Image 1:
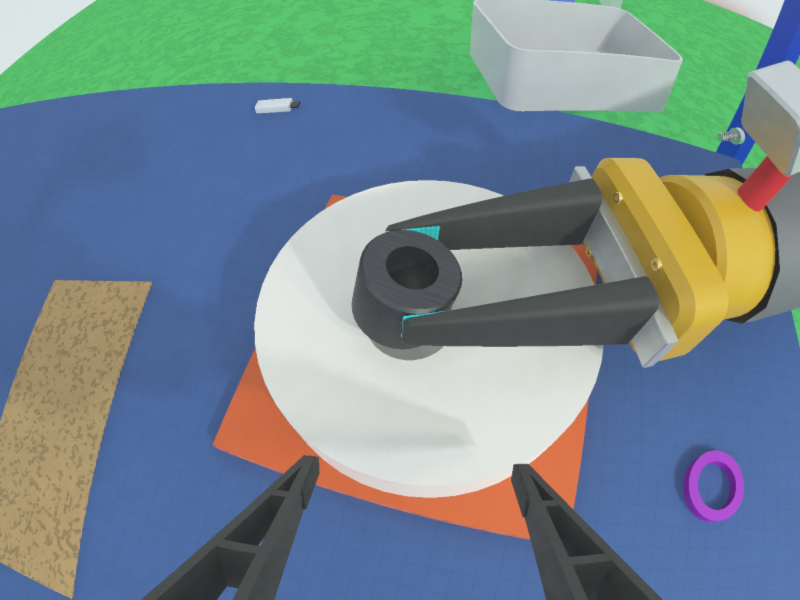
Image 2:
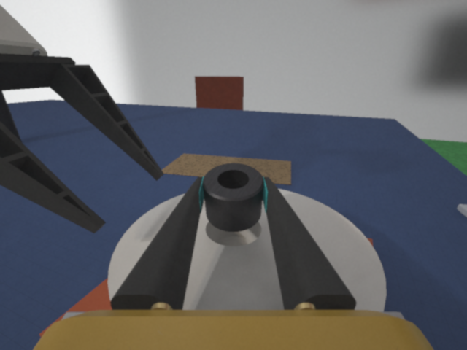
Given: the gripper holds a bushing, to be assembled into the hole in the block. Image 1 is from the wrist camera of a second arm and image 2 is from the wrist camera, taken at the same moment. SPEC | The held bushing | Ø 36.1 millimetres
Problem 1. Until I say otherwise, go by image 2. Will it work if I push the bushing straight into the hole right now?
Not yet. Swing the bushing's top 13° away from the camera, pivoting on its bottom. Move the bushing 4.4 mm toward the camera. Then push it straight in.
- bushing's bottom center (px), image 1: [398, 307]
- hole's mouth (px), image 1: [409, 319]
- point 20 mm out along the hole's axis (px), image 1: [409, 292]
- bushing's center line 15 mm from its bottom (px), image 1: [406, 285]
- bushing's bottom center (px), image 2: [233, 210]
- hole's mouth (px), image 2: [233, 227]
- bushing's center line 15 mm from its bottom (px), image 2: [233, 192]
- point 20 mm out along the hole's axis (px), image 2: [233, 200]
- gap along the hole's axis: 10.4 mm
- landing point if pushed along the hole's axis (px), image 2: [233, 223]
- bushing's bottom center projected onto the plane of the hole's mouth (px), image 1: [398, 321]

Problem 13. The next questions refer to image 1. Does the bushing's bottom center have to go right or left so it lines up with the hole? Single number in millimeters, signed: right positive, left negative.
4.4
